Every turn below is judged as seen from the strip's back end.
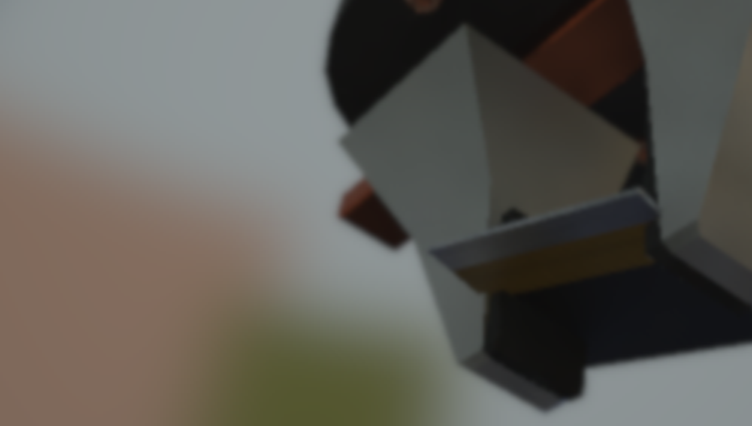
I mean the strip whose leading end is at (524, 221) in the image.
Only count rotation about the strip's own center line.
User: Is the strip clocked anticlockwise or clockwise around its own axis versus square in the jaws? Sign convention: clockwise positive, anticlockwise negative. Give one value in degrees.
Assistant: -10
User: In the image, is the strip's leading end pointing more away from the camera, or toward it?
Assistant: Toward
